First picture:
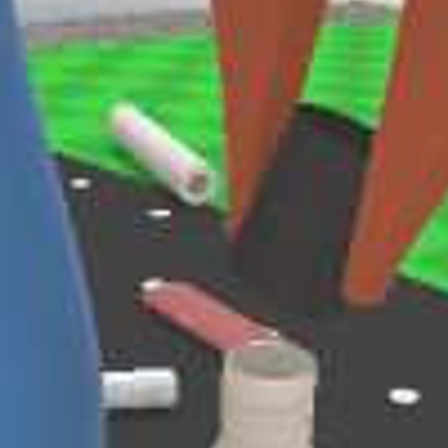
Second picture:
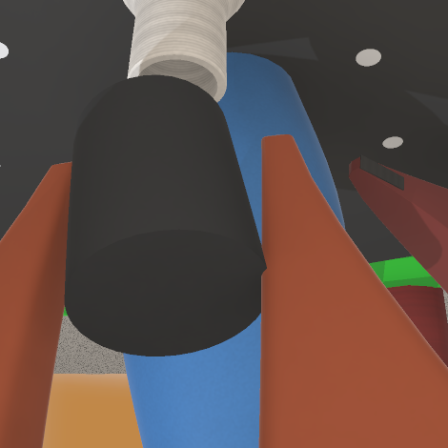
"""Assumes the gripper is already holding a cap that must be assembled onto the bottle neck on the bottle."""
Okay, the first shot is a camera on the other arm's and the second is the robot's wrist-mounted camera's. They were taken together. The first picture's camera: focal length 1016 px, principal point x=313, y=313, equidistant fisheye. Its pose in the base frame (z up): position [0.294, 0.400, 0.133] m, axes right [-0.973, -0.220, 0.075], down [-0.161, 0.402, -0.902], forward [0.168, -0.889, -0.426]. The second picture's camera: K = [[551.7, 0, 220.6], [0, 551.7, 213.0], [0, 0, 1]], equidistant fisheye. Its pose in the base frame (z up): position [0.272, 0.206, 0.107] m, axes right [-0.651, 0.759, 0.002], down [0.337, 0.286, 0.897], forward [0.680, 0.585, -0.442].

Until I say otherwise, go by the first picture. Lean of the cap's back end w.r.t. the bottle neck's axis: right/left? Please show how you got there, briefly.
Leading end at x=284, y=283
20 mm back along its center line: x=334, y=183
If it were straight, that would be at x=292, y=173
The difference has a component of 42.9 px right
At about 6.0 px/mm, that's 42.9 / 6.0 = 7.2 mm
Its back end leans asin(7.2 / 20) = 21° that way, so its leading end points left
Final answer: Right
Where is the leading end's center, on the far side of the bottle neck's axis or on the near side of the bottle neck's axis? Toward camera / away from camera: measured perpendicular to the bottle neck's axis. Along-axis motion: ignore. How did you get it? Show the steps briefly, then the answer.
The first picture: leading end at x=284, y=283, bottle neck at x=270, y=359
The second picture: leading end at x=151, y=141, bottle neck at x=176, y=86
Let g be the gap along the axis, d the offset away from the first picture's camera, and s the offset to the right in the first picture
s ≈ 1.6 mm
In the first picture it looks 13.4 mm out along the axis: 0.88 g + 0.47 d = 13.4
In the second picture it looks -3.3 mm across the axis (right is positive): -0.93 d + 0.37 s = -3.3
Solving: g = 13.0 mm, d = 4.2 mm
Final answer: Far side
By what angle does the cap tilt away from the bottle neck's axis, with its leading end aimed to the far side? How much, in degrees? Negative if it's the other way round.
-1
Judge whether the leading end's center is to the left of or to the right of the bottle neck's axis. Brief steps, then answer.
Leading end at x=284, y=283, bottle neck at x=270, y=359
Gap along the axis ≈ 13.0 mm
Pushed straight on, it lands at x=280, y=349
Its miss has a component of 9.1 px right
Scale that way ≈ 5.64 px/mm
Offset = 9.1 / 5.64 = 1.6 mm
Final answer: Right
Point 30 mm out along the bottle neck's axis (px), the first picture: x=280, y=197
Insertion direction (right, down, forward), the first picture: [-0.08, 0.90, 0.43]
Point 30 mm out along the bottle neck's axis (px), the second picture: x=168, y=258
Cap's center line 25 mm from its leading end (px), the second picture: x=165, y=272
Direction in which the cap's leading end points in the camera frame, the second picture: [-0.15, -0.69, 0.70]
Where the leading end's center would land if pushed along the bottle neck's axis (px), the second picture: x=156, y=73
